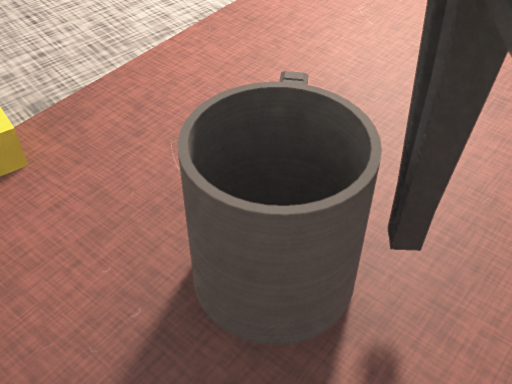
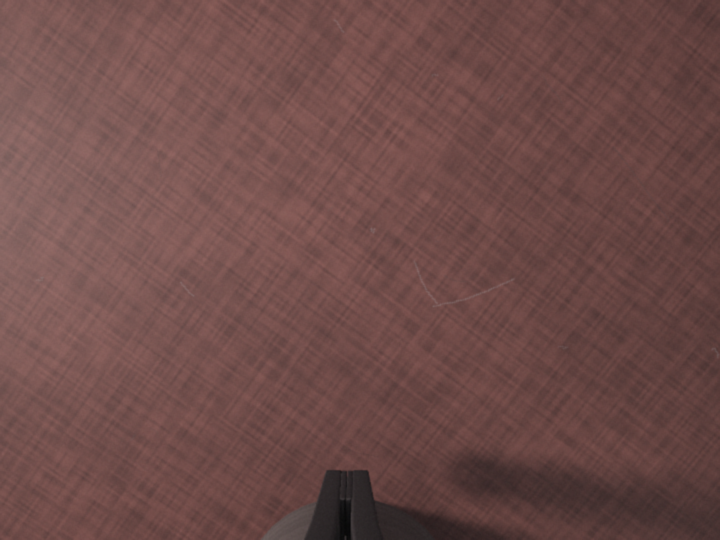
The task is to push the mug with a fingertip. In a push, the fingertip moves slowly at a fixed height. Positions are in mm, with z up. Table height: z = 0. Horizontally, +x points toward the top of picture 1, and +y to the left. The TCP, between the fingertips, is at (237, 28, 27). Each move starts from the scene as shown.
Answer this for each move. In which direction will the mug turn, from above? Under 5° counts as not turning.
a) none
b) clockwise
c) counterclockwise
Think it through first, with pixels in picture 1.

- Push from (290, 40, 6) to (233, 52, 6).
Center of mass: (277, 212)
Path: (352, 185) to (341, 280)
Looking along the push, its line passes 30 mm left of the center of mass.
Pushing on the left turns it clockwise.
Answer: b

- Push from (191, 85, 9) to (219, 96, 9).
Center of mass: (277, 212)
Path: (263, 366) to (234, 302)
Looking along the push, its line passes 26 mm left of the center of mass.
Pushing on the left turns it clockwise.
Answer: b
